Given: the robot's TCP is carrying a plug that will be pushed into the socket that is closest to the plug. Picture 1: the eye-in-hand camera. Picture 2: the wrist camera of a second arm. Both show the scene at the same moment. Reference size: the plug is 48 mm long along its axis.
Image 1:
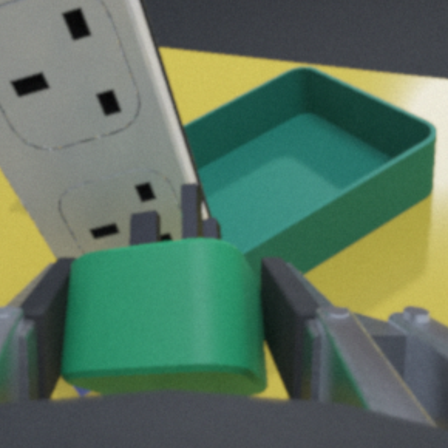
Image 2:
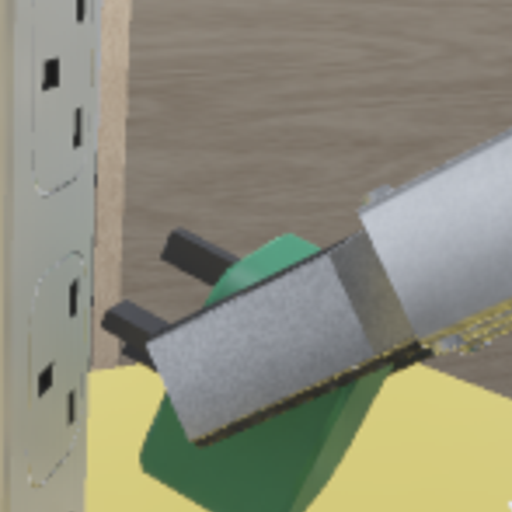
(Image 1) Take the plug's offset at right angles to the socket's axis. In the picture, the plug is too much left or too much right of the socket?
Too much right
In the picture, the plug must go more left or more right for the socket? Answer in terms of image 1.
More left
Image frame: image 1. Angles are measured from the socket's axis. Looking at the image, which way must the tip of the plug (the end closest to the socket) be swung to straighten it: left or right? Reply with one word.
left
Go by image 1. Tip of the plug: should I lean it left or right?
Left.
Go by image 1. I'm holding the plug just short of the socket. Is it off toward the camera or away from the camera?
It's off toward the camera.
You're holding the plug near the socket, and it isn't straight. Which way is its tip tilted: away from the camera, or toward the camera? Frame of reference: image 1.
toward
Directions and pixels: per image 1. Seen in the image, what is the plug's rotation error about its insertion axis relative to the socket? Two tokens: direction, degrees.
anticlockwise 3
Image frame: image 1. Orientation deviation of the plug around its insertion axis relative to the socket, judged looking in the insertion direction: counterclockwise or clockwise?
counterclockwise
